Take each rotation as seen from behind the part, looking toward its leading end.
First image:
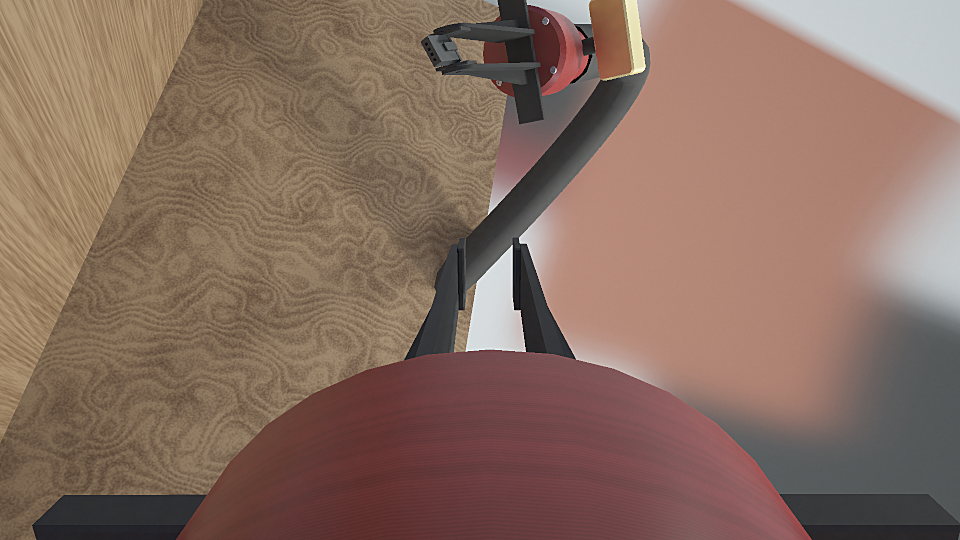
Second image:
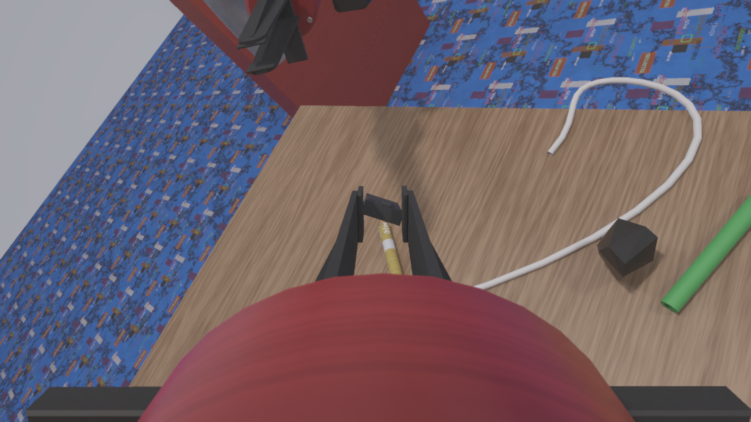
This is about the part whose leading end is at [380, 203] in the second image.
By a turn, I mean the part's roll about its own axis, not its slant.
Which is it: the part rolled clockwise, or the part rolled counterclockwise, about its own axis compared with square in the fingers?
Clockwise
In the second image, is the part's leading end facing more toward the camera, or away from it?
Away
